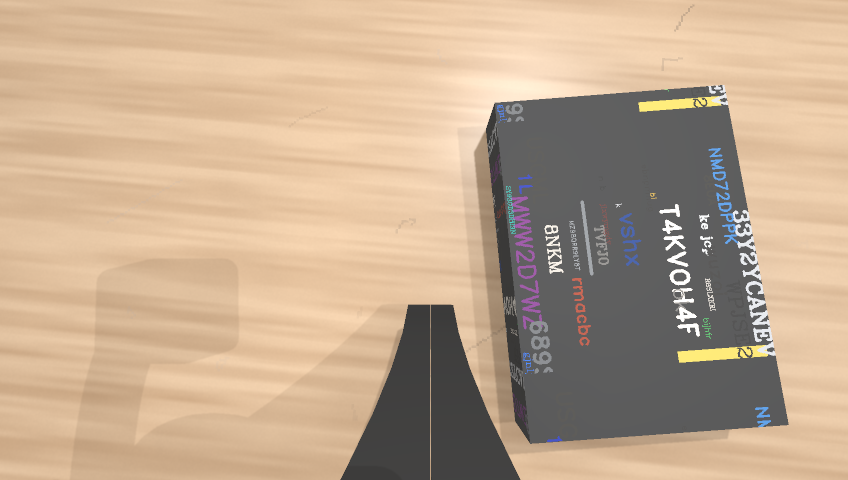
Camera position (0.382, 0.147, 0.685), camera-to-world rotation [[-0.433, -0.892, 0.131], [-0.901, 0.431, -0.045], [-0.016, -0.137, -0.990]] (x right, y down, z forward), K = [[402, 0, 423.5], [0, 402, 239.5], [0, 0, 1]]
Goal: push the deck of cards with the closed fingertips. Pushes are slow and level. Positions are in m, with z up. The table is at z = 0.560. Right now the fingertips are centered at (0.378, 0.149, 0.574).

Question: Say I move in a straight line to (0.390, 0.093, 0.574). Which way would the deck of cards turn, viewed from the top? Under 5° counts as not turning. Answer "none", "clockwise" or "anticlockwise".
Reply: clockwise
